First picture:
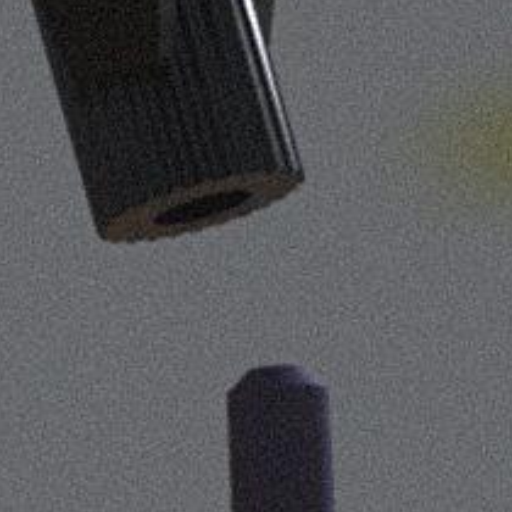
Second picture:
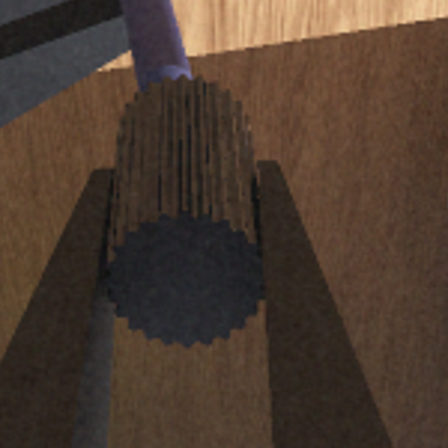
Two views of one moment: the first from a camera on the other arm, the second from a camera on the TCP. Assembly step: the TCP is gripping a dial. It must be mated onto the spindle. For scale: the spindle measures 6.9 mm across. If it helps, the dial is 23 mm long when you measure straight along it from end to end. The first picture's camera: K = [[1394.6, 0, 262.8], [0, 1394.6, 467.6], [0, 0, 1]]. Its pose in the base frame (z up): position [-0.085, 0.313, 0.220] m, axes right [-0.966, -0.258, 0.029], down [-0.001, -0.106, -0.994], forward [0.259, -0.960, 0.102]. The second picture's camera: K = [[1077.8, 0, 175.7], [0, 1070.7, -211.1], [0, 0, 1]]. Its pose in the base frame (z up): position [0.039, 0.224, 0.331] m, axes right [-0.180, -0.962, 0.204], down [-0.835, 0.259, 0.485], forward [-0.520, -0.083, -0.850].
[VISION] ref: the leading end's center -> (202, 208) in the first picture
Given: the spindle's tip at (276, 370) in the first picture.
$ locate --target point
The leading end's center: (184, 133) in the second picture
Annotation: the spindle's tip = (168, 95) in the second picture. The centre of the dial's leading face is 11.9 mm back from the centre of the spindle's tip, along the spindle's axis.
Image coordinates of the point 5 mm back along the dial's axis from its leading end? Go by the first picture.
(182, 139)

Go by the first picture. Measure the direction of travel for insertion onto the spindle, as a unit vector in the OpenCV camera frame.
[0.04, 0.99, -0.10]

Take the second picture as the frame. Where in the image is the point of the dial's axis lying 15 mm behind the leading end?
(185, 221)

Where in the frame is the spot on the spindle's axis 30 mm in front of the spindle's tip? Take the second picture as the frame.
(218, 301)

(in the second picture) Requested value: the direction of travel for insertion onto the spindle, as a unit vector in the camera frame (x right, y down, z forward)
[-0.17, -0.43, 0.89]

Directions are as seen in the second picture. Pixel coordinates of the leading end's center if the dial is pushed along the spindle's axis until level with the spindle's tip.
(167, 63)

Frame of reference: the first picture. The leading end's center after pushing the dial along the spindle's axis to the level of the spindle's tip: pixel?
(208, 378)

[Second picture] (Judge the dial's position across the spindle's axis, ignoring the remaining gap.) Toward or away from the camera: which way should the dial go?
Away from the camera

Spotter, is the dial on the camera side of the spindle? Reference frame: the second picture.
Yes

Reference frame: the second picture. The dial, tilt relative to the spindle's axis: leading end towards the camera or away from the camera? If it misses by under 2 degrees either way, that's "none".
Away

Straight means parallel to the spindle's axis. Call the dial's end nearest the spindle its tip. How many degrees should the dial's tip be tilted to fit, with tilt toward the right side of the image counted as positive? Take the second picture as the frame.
-8°

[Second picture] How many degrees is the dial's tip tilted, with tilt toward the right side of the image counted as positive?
8°

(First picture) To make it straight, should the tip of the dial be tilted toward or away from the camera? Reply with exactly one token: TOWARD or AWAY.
TOWARD

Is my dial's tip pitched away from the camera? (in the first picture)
Yes.

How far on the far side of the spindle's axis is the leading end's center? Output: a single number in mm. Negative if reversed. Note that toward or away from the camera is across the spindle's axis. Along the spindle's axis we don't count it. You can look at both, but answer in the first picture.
2.1
